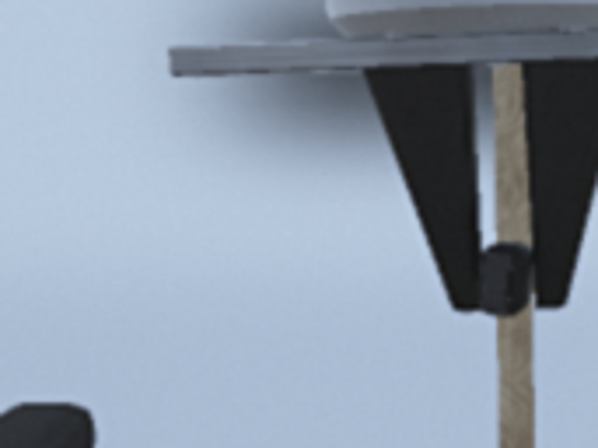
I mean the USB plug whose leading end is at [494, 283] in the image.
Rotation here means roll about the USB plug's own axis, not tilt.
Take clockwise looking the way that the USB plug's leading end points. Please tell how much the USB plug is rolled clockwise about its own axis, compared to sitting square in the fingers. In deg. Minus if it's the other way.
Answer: -7.9
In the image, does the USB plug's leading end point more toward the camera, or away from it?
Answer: toward
